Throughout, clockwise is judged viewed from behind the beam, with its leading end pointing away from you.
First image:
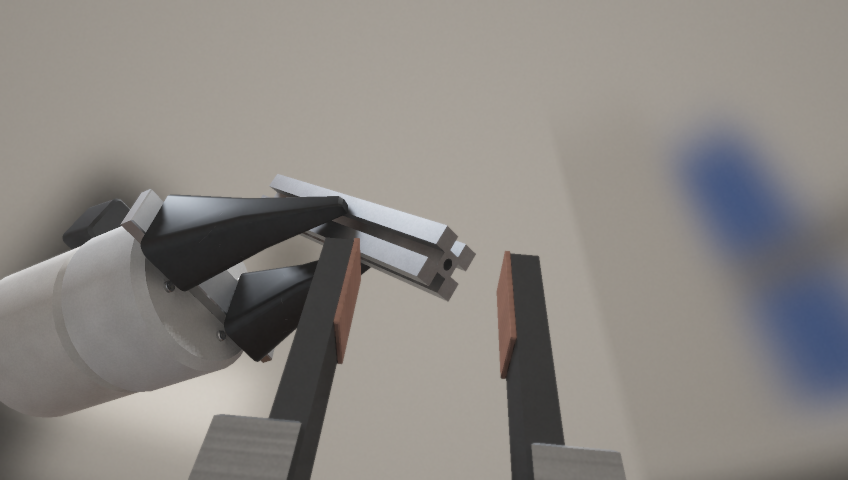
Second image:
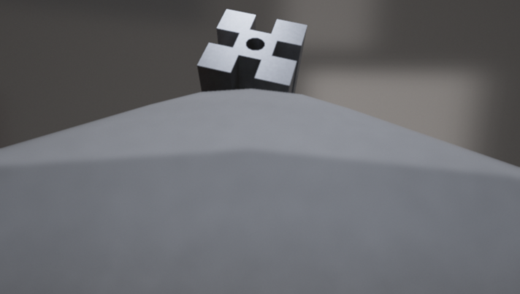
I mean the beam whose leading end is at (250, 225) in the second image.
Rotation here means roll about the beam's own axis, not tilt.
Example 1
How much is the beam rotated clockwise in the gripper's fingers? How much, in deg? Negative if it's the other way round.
15
